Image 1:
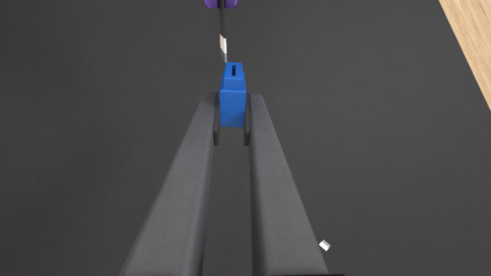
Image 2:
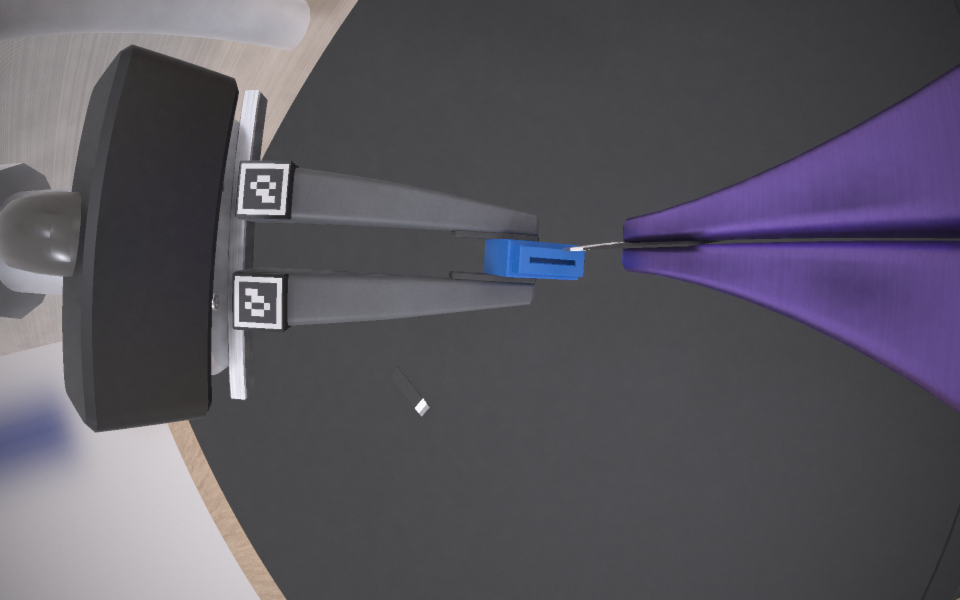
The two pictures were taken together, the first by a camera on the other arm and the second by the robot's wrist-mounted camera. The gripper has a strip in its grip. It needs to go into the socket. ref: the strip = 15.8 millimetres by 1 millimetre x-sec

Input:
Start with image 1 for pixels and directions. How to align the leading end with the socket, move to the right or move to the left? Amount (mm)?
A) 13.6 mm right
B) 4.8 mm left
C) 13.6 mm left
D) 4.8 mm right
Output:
D
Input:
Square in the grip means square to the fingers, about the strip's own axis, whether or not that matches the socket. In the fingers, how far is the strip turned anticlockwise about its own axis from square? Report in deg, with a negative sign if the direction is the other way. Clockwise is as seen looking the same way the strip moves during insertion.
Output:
10
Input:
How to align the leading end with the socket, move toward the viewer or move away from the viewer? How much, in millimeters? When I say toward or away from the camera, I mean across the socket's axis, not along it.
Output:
Toward, 9.1 mm
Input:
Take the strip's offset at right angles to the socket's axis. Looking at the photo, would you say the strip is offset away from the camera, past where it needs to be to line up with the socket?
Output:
Yes
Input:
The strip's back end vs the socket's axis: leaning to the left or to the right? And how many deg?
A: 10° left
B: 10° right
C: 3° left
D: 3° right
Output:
C
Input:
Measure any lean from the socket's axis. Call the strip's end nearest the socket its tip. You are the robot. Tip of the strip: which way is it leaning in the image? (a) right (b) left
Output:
a
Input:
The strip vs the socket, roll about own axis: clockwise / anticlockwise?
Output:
Anticlockwise
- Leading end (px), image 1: [223, 58]
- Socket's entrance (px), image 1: [233, 69]
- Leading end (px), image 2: [583, 247]
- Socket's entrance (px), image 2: [553, 261]
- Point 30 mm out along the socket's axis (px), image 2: [616, 267]
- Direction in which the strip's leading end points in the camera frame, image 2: [-0.42, -0.06, 0.90]
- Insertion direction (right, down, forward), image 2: [-0.37, -0.11, 0.92]
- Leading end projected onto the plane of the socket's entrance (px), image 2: [579, 247]
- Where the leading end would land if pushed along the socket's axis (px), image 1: [223, 63]
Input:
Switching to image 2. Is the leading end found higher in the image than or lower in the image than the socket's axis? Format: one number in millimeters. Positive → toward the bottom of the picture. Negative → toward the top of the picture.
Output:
-4.9
